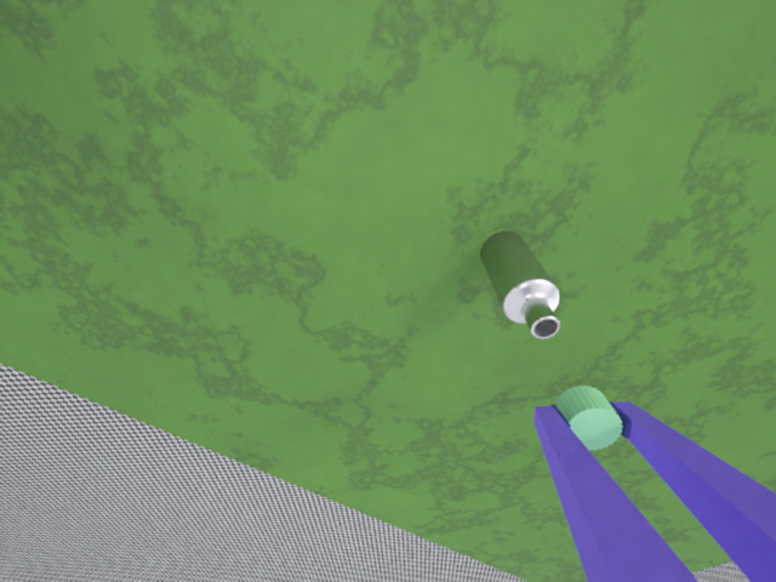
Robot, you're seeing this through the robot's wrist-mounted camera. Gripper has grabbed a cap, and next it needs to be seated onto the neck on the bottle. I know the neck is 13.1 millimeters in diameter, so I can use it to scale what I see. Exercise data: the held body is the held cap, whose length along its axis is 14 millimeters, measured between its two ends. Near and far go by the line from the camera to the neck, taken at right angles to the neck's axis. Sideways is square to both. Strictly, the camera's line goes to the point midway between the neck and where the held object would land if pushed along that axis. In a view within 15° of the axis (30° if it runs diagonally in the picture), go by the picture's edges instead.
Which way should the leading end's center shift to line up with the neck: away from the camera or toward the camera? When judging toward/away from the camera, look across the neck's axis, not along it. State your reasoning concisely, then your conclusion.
Leading end at x=580, y=405, neck at x=545, y=328
Gap along the axis ≈ 33.3 mm
Pushed straight on, it lands at x=549, y=348
Its miss has a component of 20.2 px away from the camera
Scale that way ≈ 1.52 px/mm
Offset = 20.2 / 1.52 = 13.3 mm
Answer: toward
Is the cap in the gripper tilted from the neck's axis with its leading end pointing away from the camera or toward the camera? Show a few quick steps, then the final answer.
Leading end at x=580, y=405
10 mm back along its center line: x=590, y=423
If it were straight, that would be at x=591, y=427
The difference has a component of 3.8 px toward the camera
At about 1.55 px/mm, that's 3.8 / 1.55 = 2.5 mm
Its rear end leans asin(2.5 / 10) = 14° that way, so its leading end points away from the camera
Answer: away
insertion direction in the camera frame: [-0.02, -0.57, 0.82]
